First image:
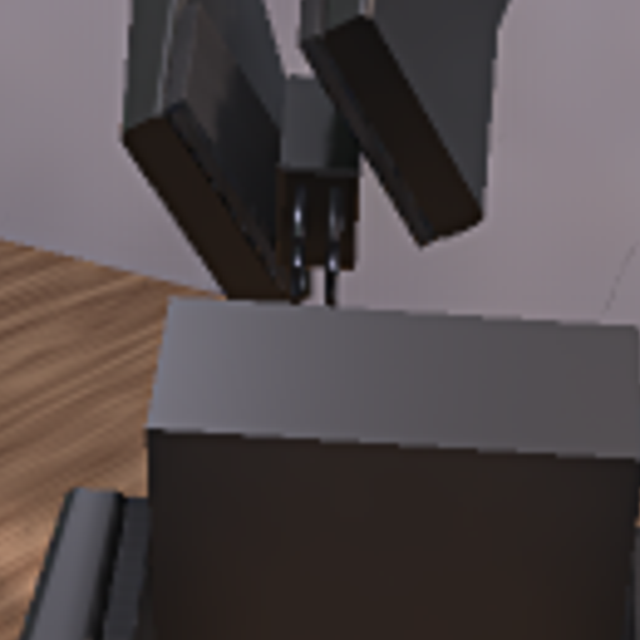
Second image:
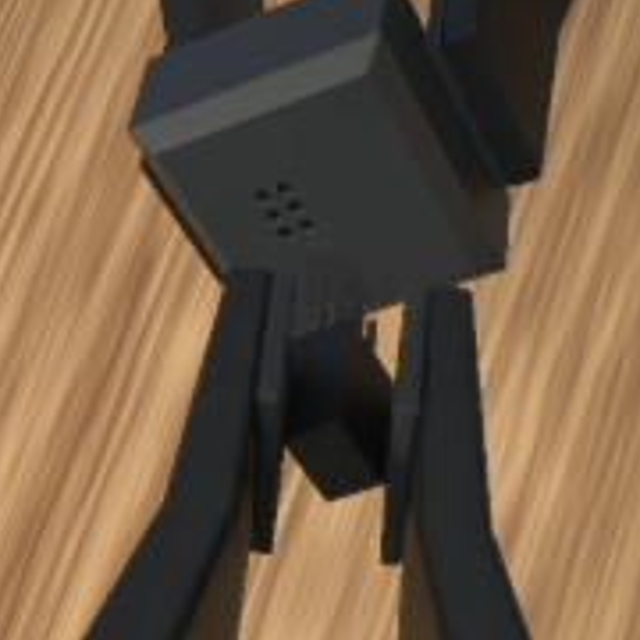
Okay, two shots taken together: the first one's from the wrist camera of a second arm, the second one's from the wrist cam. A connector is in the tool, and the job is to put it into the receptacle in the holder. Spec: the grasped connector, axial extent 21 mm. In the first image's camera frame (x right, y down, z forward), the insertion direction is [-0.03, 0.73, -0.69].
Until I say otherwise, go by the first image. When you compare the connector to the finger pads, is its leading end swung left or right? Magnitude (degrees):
0.0 degrees
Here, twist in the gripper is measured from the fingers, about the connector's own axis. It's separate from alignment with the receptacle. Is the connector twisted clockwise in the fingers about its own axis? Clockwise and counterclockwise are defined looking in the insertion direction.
No
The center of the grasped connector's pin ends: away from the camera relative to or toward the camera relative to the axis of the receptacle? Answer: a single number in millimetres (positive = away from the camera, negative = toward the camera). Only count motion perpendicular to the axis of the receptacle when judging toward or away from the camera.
-0.4
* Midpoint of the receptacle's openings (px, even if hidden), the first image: [443, 469]
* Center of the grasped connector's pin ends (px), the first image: [314, 272]
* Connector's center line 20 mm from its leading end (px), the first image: [323, 132]
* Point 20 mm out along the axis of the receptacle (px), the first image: [451, 300]
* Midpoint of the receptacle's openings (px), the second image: [285, 211]
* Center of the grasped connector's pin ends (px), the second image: [348, 308]
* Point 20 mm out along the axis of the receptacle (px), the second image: [261, 335]
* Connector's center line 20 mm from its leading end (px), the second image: [334, 455]
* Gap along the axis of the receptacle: 21.3 mm
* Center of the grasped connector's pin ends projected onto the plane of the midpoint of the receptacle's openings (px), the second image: [367, 175]
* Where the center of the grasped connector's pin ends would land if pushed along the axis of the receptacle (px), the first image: [294, 451]
